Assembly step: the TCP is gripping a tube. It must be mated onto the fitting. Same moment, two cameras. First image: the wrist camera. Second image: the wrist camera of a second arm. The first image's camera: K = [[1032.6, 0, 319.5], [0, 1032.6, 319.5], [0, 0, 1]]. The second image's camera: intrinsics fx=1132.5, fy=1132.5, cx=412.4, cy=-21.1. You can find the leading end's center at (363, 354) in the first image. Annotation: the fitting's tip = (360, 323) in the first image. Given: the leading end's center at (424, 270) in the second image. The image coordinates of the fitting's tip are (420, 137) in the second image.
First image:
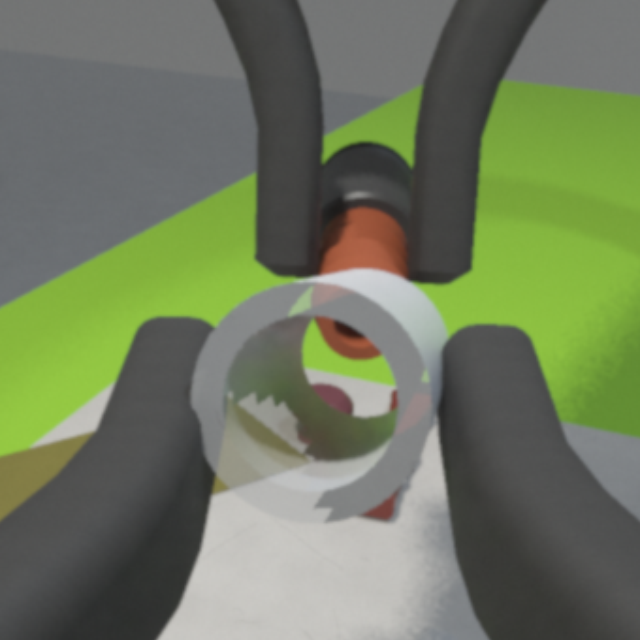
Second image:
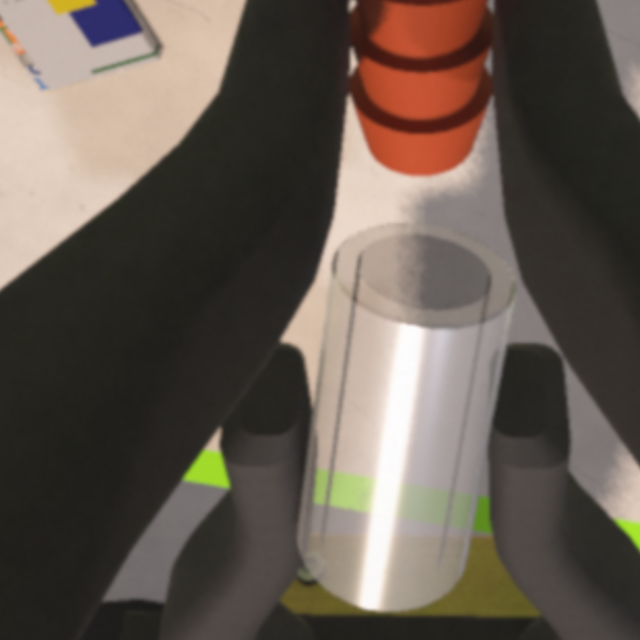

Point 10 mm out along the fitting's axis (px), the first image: (358, 358)
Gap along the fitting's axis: 14.6 mm
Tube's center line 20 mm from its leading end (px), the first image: (334, 381)
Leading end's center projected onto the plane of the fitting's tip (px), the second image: (426, 158)
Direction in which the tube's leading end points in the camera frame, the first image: [0.16, -0.08, 0.98]

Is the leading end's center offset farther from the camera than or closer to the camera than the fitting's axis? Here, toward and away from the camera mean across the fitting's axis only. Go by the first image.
Closer

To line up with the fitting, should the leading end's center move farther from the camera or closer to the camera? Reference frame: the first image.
Farther

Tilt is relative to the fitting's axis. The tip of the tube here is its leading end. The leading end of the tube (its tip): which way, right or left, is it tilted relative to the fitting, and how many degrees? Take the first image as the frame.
Right, 7°
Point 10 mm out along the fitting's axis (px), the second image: (419, 215)
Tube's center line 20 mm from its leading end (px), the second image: (397, 443)

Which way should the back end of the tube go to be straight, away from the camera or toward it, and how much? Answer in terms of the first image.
Away from the camera, 18 degrees.

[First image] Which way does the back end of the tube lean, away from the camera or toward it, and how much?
Toward the camera, 18 degrees.
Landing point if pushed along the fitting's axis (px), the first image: (365, 302)
